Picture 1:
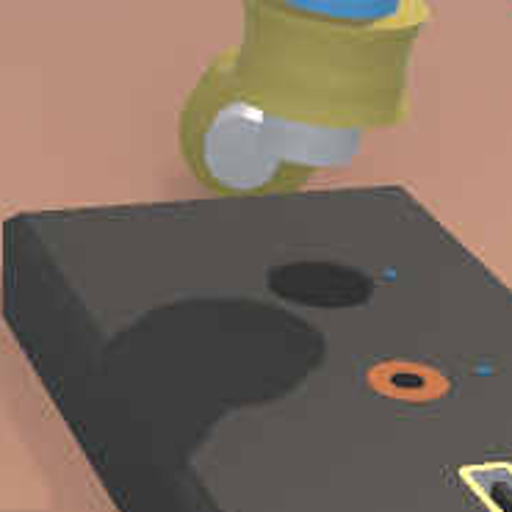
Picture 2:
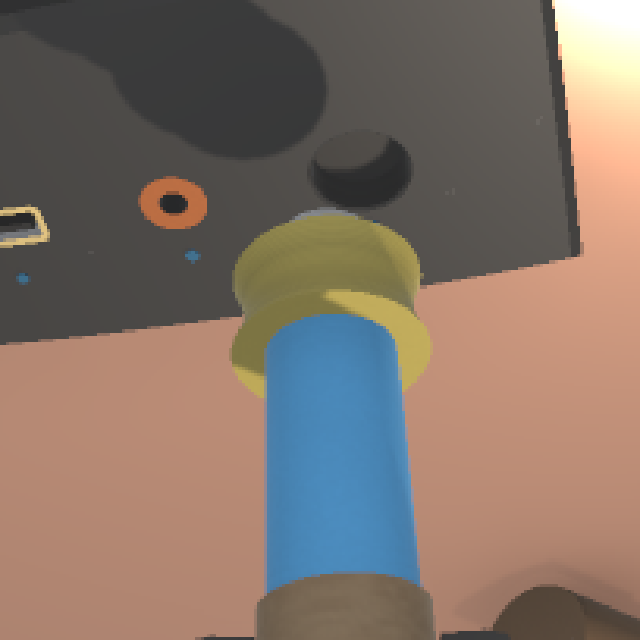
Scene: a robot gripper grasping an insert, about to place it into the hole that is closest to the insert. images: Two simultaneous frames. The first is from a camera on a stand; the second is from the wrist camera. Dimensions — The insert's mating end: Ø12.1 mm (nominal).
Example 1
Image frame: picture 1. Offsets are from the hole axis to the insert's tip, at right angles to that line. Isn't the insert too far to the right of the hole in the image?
No
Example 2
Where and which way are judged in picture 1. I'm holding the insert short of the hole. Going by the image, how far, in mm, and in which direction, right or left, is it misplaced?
3.6 mm, left
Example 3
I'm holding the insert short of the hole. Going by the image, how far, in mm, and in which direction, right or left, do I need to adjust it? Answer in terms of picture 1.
3.6 mm, right
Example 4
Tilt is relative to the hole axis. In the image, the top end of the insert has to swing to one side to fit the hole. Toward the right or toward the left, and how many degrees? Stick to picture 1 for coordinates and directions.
Toward the left, 3.5°
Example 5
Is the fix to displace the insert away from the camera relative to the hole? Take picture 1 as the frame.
Yes
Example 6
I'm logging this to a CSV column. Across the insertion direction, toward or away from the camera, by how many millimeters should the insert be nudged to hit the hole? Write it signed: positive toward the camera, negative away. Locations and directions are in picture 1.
-6.4
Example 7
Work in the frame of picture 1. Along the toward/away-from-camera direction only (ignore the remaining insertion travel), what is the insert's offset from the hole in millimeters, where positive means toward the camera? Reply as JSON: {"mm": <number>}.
{"mm": 6.4}
